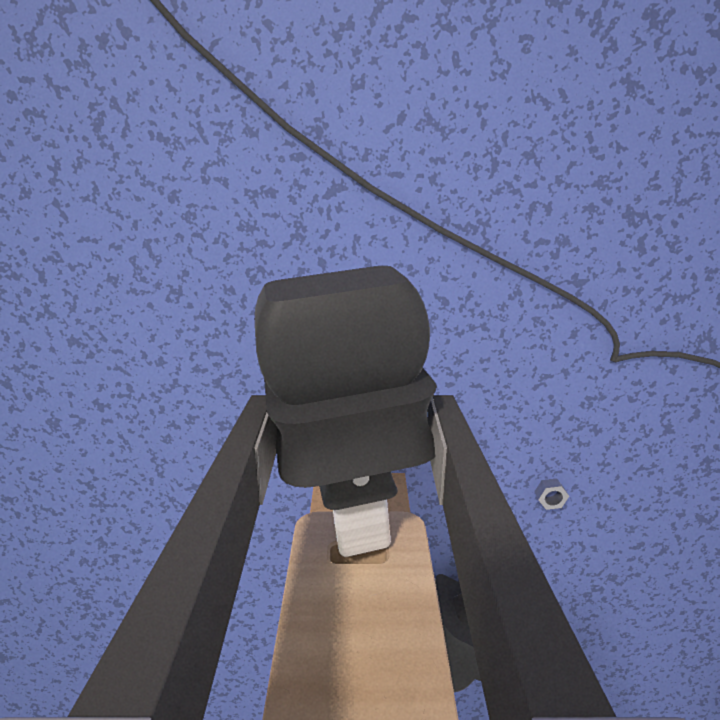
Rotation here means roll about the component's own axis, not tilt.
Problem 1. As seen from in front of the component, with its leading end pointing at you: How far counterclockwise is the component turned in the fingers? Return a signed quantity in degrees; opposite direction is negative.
-12
